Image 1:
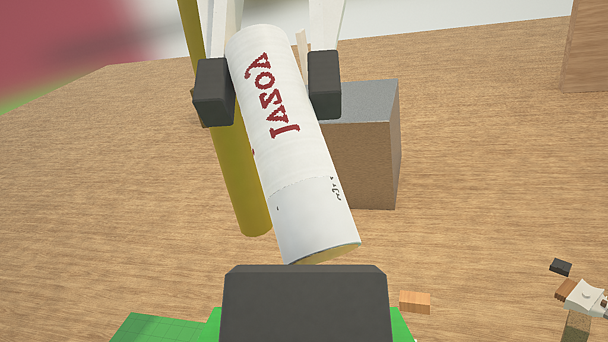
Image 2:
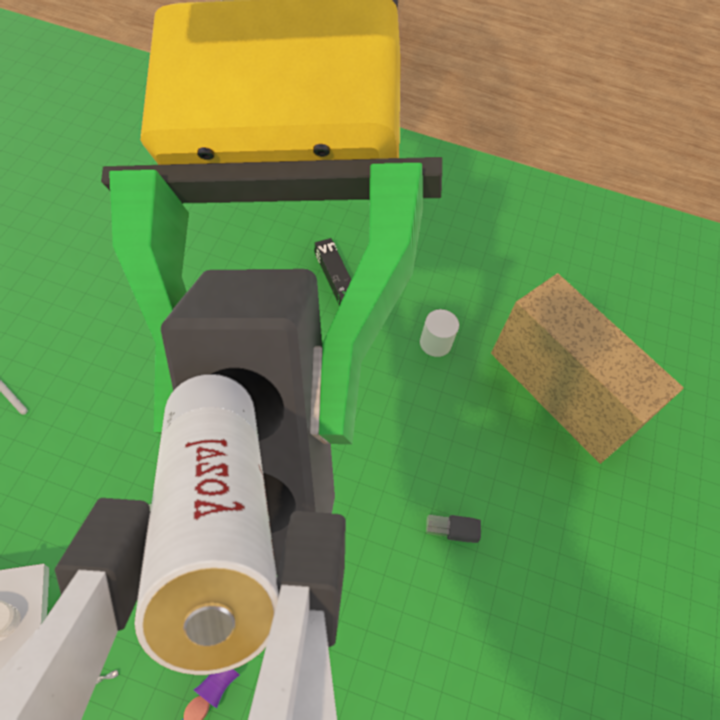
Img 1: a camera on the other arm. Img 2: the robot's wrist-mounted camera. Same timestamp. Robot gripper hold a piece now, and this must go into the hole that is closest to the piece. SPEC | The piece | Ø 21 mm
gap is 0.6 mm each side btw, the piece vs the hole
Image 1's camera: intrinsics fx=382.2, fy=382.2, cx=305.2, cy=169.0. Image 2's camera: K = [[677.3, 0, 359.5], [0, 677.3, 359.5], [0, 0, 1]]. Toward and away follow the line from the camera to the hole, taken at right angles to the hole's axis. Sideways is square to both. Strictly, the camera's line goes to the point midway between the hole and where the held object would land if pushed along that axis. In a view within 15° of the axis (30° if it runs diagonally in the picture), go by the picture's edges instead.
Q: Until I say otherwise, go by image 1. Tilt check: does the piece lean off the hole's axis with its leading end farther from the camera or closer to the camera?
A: farther
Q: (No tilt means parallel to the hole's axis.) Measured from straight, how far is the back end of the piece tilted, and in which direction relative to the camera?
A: 6.8°, toward the camera
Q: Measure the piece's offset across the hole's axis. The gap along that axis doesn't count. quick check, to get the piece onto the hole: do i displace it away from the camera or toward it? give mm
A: away from the camera, 2 mm
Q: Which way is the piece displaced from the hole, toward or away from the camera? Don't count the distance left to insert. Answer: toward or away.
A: toward
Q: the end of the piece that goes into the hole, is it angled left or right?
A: right
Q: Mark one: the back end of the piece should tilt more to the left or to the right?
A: right
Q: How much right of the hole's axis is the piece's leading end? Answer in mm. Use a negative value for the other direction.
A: 6
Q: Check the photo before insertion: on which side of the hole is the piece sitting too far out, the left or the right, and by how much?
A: The right, 6 mm
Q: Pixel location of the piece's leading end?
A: (324, 257)
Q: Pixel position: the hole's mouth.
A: (302, 285)
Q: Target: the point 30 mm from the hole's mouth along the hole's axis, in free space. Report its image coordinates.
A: (302, 179)
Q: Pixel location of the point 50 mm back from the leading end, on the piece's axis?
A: (273, 98)
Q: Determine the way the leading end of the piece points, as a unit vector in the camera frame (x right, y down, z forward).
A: [0.30, 0.89, -0.35]
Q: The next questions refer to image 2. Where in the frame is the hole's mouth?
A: (240, 406)
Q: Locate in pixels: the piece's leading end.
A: (210, 414)
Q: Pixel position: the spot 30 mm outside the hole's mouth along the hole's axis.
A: (205, 482)
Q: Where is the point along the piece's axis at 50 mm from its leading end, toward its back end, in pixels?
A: (209, 539)
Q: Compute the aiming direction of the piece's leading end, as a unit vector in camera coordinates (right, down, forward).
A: [-0.20, -0.36, 0.91]
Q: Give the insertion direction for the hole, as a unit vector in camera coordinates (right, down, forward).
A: [0.09, -0.48, 0.87]
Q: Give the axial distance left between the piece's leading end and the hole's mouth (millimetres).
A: 7 mm
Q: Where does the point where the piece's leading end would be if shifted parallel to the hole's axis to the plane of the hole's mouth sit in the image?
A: (217, 399)
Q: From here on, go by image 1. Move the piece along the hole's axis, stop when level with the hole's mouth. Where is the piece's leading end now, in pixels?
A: (324, 283)
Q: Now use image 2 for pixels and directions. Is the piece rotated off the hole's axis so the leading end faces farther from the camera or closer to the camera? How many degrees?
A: farther, 14.1°
